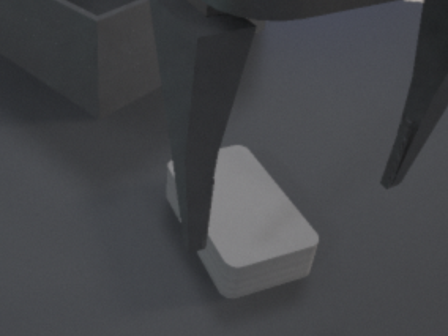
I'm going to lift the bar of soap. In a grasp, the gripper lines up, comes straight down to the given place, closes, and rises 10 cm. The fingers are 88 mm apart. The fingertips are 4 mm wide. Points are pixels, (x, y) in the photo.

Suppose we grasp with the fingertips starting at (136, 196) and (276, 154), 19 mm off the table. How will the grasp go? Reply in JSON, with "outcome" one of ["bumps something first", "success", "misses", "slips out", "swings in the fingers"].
{"outcome": "success"}
